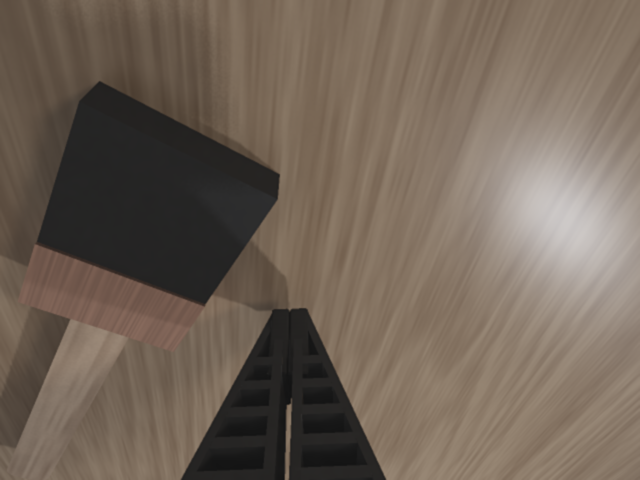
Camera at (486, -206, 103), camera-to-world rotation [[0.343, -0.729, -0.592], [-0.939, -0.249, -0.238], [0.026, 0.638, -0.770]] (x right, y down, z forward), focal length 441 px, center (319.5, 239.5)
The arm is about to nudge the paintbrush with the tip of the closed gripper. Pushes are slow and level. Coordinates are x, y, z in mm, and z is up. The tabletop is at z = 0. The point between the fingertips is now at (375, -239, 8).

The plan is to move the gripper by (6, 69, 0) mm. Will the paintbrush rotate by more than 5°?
Yes.

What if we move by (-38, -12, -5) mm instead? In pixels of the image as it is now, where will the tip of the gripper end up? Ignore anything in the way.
(292, 379)
